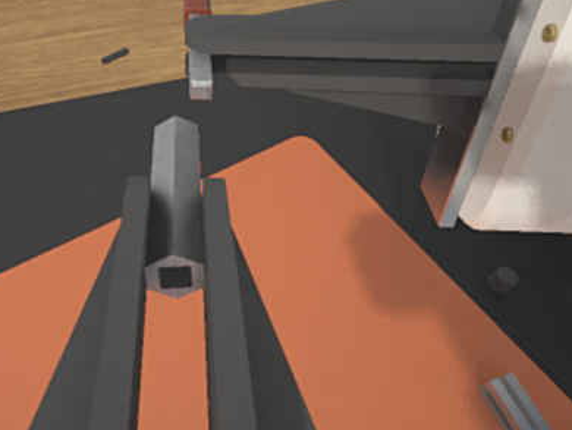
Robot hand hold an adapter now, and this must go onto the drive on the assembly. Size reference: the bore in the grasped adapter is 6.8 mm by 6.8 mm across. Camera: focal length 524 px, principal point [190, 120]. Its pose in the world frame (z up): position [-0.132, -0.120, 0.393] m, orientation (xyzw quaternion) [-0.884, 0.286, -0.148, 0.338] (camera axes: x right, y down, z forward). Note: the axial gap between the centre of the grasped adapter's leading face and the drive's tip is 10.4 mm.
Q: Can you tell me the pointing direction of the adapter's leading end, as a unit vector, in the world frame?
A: [0.59, 0.78, -0.22]
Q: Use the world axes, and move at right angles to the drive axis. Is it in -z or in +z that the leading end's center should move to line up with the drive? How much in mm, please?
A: 7.8 mm +z
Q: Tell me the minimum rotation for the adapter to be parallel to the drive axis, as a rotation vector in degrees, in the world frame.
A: [0, 0, 0]
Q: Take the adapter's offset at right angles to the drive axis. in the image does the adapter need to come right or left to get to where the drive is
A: right
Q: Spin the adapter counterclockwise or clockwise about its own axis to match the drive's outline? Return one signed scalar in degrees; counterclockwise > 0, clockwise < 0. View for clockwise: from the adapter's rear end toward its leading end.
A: -5
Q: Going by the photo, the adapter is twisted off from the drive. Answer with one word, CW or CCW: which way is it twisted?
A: CCW
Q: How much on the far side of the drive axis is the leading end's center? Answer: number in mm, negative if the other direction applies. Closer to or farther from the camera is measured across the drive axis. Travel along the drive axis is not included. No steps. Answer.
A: 7.4
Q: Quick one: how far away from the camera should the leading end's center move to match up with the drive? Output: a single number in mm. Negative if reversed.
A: -7.4
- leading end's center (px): [177, 135]
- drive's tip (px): [201, 92]
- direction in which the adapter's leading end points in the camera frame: [-0.01, -0.56, 0.83]
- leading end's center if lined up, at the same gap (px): [202, 112]
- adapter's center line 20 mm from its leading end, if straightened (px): [176, 183]
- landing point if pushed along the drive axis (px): [177, 114]
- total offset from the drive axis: 10.3 mm
